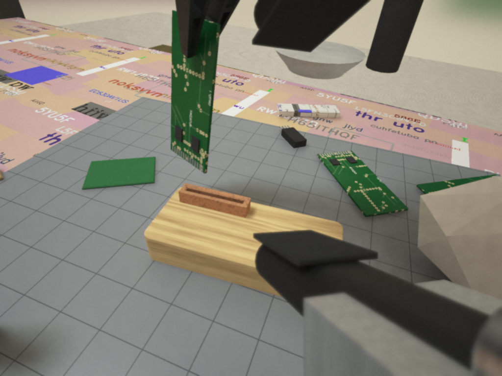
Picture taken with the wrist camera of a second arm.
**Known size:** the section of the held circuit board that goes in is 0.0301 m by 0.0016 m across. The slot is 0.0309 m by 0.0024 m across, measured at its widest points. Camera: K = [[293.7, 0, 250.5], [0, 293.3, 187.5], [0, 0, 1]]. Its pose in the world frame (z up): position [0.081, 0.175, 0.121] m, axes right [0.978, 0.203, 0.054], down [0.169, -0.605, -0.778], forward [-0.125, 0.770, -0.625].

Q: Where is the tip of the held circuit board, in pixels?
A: (188, 161)
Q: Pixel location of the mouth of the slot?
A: (214, 194)
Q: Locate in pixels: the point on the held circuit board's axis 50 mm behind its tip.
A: (192, 65)
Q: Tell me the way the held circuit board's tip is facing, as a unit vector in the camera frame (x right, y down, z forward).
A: [-0.16, 0.81, 0.56]
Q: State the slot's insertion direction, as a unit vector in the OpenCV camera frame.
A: [-0.05, 0.78, 0.63]
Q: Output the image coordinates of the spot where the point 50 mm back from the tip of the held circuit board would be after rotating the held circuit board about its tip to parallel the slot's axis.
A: (178, 66)
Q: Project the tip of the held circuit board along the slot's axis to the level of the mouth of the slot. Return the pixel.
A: (188, 170)
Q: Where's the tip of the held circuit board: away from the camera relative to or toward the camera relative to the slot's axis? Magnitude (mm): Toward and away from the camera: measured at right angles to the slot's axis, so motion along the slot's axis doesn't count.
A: Away, 22.7 mm
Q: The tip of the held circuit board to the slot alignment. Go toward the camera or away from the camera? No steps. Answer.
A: Toward
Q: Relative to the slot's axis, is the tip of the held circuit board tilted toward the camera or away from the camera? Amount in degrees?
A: Toward, 3°
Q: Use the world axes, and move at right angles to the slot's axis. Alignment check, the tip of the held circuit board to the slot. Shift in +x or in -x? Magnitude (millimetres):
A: +x, 20.1 mm
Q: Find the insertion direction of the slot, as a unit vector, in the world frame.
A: [0.00, 0.00, -1.00]
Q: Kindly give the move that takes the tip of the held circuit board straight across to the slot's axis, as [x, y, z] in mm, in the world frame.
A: [20.1, -16.5, 0.0]
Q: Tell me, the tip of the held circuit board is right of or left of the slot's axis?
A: Left
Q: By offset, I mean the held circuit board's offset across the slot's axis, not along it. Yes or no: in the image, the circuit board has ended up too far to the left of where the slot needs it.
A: Yes
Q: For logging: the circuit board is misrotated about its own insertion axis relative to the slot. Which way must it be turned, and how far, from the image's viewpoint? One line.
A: counterclockwise 27 degrees
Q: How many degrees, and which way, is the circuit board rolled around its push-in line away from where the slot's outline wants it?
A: 27° clockwise.
